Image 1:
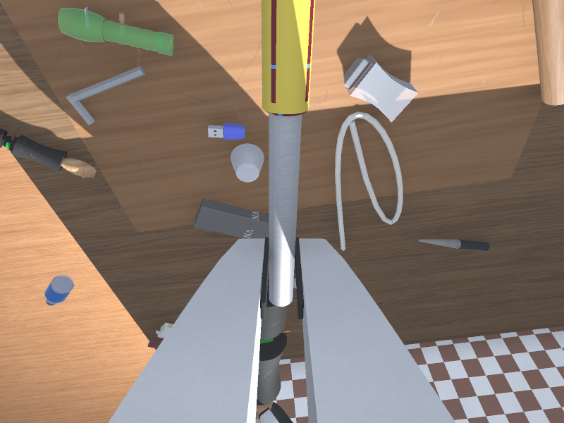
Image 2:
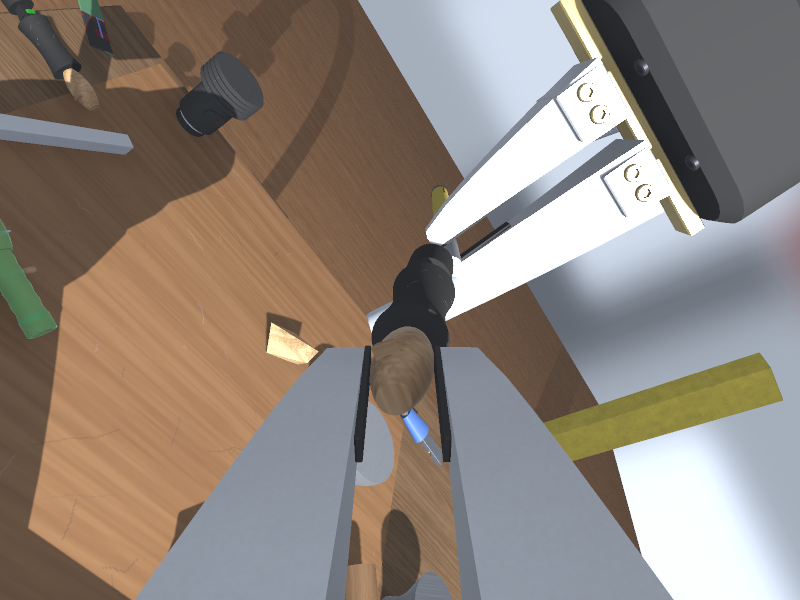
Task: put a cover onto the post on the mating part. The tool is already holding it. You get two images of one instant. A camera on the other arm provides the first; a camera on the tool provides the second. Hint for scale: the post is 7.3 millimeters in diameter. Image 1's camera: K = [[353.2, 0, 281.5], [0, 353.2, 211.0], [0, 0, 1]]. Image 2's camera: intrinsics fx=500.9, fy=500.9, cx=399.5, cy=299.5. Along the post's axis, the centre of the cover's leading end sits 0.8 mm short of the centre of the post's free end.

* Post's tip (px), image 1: [280, 297]
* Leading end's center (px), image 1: [266, 287]
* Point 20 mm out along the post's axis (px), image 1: [279, 340]
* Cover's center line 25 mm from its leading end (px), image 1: [263, 334]
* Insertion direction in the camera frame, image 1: [0.02, -0.85, -0.53]
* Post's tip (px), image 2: [451, 267]
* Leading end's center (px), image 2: [431, 265]
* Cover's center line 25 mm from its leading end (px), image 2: [424, 289]
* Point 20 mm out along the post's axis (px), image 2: [454, 286]
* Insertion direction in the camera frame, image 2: [0.05, -0.35, 0.94]
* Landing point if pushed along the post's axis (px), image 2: [431, 264]
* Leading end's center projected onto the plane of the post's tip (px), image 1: [266, 285]
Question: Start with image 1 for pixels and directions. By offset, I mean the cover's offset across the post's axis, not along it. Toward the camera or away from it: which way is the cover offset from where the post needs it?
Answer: Away
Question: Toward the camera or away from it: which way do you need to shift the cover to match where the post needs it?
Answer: Toward
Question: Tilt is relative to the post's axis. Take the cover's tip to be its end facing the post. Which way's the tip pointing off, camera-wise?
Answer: Toward the camera.
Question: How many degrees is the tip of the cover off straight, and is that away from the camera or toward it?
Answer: 4°, toward the camera
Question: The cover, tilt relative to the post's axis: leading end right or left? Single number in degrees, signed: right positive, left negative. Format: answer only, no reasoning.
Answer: 3
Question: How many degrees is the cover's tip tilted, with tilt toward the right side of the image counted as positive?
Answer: 3°
